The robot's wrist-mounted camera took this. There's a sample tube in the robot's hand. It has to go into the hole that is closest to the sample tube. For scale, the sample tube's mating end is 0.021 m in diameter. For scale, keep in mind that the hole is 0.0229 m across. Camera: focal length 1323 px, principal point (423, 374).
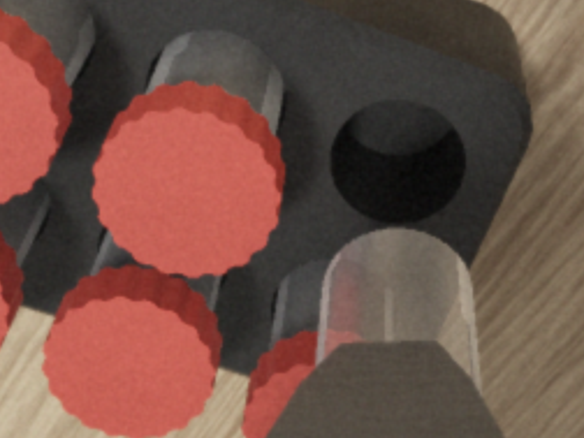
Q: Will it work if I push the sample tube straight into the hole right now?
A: Yes. It's lined up and straight, so guide it straight in.

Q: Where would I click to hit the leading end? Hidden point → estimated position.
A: (397, 291)

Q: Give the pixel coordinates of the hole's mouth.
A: (397, 163)

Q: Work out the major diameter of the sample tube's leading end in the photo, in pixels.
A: 134 px

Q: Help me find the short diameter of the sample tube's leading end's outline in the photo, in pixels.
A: 115 px

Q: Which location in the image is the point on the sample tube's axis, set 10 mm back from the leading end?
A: (397, 329)

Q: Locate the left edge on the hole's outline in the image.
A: (329, 162)

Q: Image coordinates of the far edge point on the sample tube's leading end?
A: (397, 347)

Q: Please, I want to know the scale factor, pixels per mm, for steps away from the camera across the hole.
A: 5.5

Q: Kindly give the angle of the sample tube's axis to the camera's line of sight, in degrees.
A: 30°

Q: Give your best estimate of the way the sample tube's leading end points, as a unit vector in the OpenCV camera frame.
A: [-0.02, -0.56, 0.83]

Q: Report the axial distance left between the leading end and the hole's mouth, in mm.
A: 43 mm

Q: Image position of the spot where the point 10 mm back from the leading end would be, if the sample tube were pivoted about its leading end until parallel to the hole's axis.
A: (397, 329)

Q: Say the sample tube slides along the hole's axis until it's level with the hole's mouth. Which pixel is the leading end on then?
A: (397, 160)

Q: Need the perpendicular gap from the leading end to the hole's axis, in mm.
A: 1 mm
